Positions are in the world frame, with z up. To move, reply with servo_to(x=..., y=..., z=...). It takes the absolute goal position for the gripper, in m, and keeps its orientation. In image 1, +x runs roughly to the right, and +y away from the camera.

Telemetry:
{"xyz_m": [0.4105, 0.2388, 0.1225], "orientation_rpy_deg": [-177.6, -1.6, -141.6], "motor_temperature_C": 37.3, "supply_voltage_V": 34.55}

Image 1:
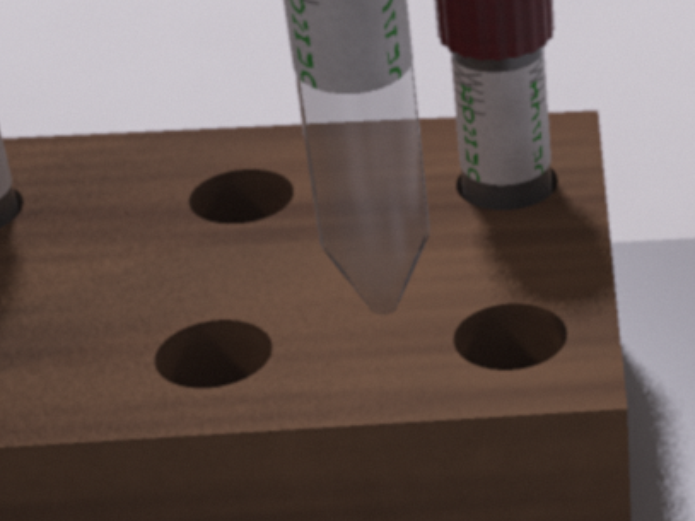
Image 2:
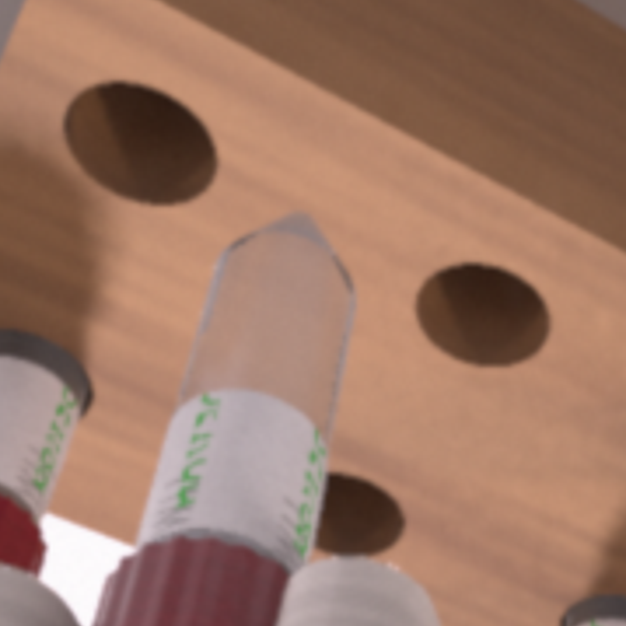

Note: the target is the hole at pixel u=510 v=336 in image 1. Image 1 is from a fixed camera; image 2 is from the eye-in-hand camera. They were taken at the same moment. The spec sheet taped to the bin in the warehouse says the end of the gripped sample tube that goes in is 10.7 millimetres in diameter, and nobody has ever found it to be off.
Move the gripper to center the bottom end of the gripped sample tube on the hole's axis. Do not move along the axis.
servo_to(x=0.4225, y=0.2476, z=0.1225)
